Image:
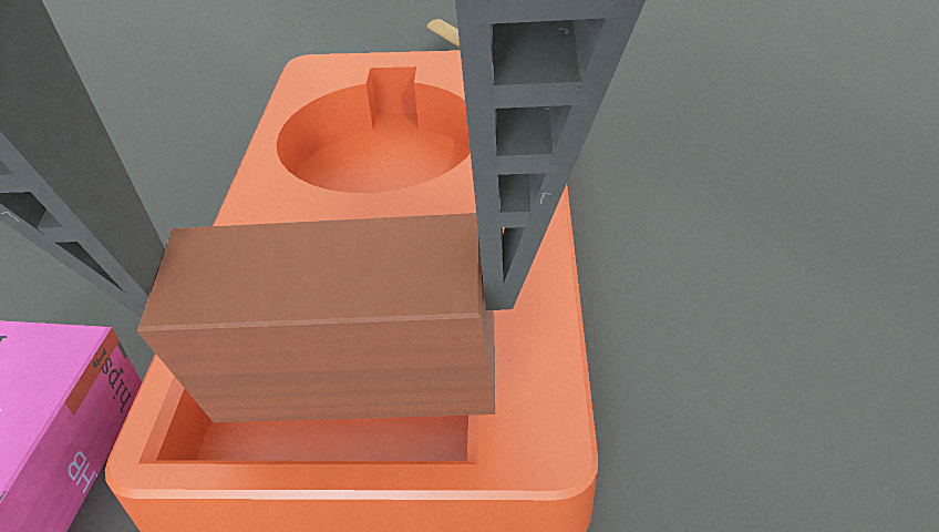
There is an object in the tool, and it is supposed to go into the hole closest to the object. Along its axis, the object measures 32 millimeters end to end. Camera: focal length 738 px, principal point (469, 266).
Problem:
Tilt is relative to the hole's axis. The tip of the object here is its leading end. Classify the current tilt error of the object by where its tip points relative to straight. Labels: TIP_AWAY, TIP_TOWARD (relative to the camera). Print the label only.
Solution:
TIP_AWAY
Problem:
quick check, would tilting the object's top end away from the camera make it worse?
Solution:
no
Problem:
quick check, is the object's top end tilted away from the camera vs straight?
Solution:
no
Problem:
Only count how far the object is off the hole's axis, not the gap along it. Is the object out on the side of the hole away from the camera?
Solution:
No
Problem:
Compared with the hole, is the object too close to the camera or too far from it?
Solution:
Too close
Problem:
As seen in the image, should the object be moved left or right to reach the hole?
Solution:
Left
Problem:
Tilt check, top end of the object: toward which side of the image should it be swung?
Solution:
Right
